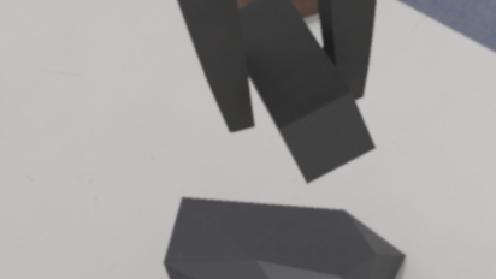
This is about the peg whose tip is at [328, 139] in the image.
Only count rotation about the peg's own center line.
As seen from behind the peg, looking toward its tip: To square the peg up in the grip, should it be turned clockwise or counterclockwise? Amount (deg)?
counterclockwise, 15.2°
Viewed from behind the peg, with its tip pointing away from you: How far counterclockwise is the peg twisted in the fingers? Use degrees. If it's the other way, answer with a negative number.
-15.2
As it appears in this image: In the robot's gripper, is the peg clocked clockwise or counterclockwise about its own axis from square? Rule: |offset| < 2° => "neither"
counterclockwise
